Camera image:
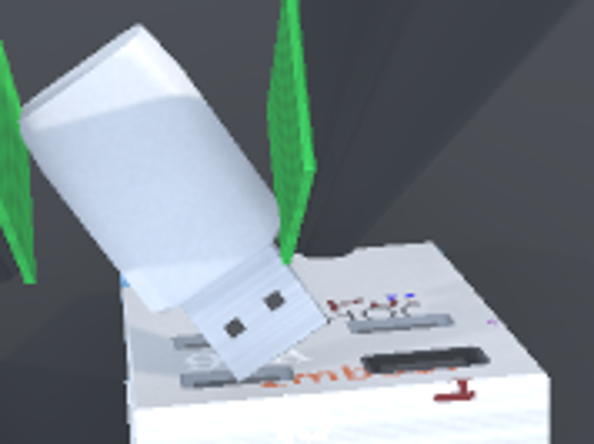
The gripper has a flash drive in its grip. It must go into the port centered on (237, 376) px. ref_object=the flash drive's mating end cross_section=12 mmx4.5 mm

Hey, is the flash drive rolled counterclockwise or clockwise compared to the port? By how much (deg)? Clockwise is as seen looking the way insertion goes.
2° clockwise

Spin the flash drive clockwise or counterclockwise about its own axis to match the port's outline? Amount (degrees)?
2° counterclockwise

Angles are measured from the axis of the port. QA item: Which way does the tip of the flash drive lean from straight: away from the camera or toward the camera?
The tip leans 5° away from the camera.

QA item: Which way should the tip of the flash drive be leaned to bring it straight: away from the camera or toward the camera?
The tip should be leaned 5° toward the camera.

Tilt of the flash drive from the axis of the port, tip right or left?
right

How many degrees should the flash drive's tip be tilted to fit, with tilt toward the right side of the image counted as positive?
-31°
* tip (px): (281, 346)
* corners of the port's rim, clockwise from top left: (179, 374), (290, 364), (296, 379), (182, 390)
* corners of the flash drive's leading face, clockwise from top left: (236, 369), (323, 309), (329, 323), (239, 384)
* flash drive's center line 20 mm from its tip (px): (177, 206)
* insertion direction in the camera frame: [0.07, 0.96, 0.25]
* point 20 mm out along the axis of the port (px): (226, 203)
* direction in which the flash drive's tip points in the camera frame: [0.58, 0.77, 0.27]
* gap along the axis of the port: 3.2 mm
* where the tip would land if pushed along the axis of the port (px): (283, 374)
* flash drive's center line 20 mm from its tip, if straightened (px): (272, 170)
